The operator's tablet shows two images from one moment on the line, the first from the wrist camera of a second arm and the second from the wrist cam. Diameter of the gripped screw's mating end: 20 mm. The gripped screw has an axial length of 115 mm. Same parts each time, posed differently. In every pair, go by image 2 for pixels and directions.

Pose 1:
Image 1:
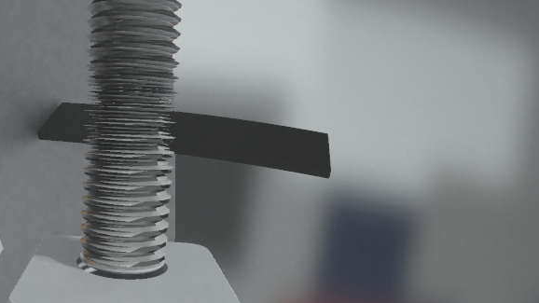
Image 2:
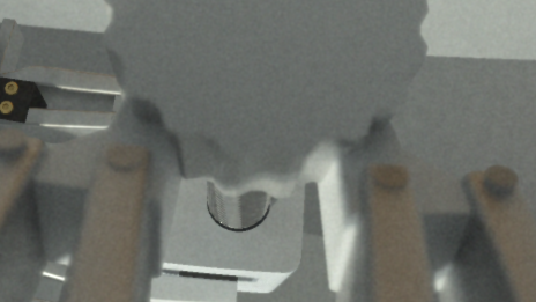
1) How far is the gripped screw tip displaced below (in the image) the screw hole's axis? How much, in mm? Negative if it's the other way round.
-0.1

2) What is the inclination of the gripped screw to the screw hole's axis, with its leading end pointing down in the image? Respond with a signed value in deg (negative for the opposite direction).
+0.2

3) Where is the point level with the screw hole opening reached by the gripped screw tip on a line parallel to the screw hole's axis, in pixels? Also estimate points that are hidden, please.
(238, 200)

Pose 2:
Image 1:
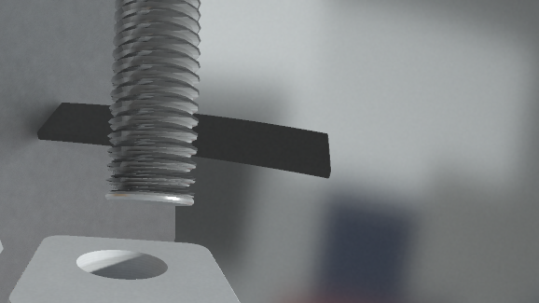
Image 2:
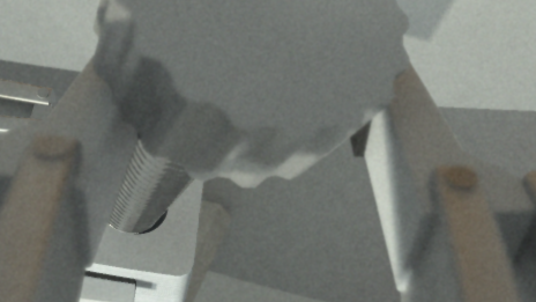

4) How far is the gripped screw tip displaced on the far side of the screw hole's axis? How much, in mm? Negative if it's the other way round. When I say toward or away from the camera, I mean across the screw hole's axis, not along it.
-4.4

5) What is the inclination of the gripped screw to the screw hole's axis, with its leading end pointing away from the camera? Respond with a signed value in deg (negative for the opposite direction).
+4.1

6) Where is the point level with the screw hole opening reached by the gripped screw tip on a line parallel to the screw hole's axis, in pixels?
(131, 218)

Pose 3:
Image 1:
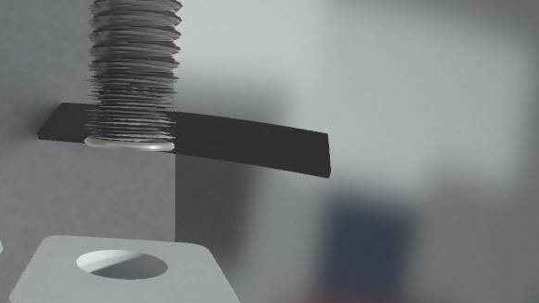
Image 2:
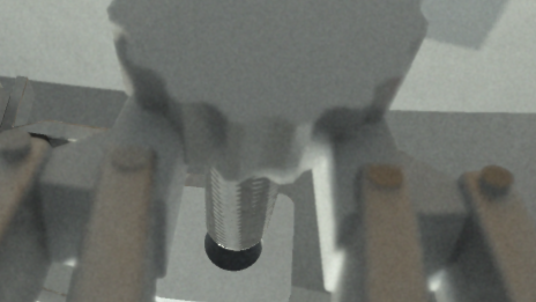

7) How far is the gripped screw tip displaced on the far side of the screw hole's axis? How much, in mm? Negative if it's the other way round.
0.0

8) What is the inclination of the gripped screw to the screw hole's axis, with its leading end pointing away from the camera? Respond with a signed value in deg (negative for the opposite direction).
0.0

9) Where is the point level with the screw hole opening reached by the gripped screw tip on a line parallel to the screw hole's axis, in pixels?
(233, 243)

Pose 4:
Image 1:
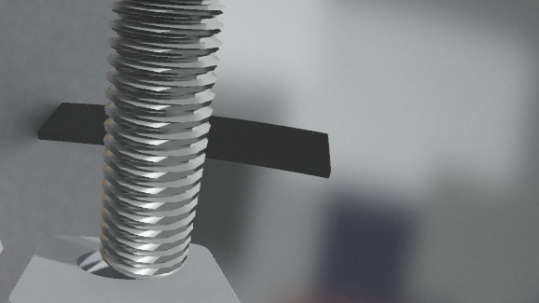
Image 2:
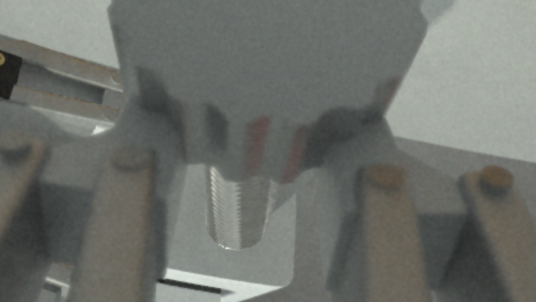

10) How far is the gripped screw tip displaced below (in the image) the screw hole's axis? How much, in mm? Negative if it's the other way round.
+4.3

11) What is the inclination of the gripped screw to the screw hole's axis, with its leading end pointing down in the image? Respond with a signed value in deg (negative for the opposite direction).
+1.7

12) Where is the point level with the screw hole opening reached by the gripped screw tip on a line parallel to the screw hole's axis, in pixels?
(232, 224)

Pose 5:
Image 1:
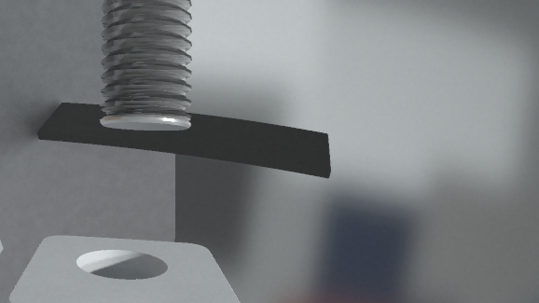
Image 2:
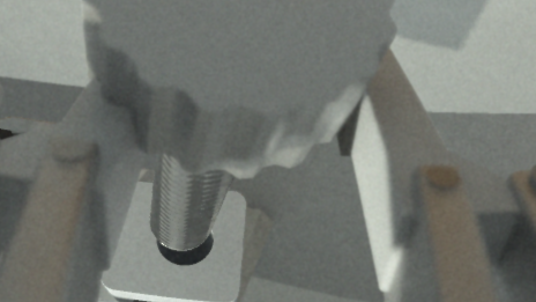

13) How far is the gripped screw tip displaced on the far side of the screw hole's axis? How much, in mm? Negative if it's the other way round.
-3.2

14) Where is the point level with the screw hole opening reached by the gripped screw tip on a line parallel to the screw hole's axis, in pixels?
(184, 246)
